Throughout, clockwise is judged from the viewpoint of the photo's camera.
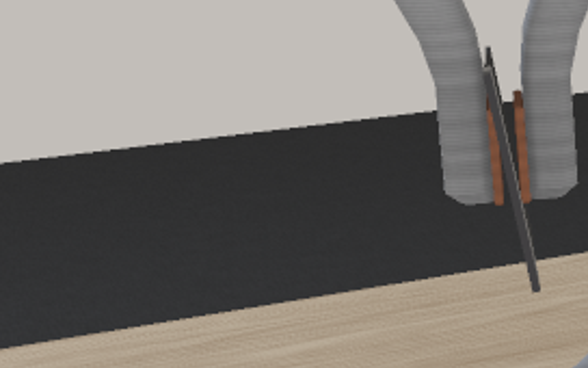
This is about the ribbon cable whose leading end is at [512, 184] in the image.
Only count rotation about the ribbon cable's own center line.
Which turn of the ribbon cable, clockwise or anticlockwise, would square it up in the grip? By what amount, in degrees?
clockwise, 8 degrees
